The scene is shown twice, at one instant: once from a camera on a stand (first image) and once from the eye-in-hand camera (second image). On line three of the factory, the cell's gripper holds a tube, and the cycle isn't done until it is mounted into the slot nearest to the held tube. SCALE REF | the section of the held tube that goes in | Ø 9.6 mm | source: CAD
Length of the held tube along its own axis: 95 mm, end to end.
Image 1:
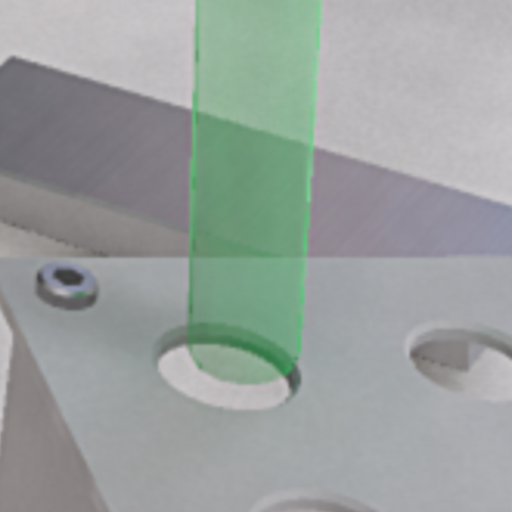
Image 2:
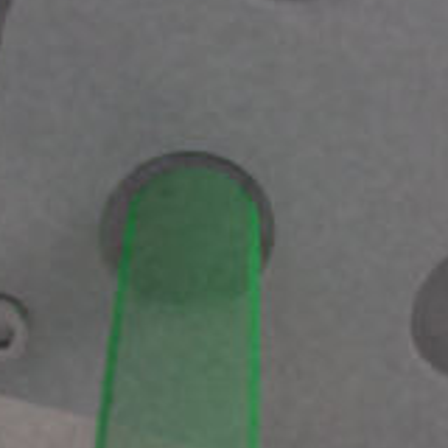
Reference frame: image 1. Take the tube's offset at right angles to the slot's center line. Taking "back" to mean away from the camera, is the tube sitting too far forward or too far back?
too far back
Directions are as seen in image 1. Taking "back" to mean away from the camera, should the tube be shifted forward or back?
forward
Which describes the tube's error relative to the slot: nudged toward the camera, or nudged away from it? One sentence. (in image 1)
It's nudged away from the camera.
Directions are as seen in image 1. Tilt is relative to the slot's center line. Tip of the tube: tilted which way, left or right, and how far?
8° to the right
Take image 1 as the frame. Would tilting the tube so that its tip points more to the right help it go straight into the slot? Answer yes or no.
no
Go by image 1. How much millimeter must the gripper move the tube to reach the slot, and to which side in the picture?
1 mm to the left
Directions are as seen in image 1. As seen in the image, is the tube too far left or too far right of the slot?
Too far right
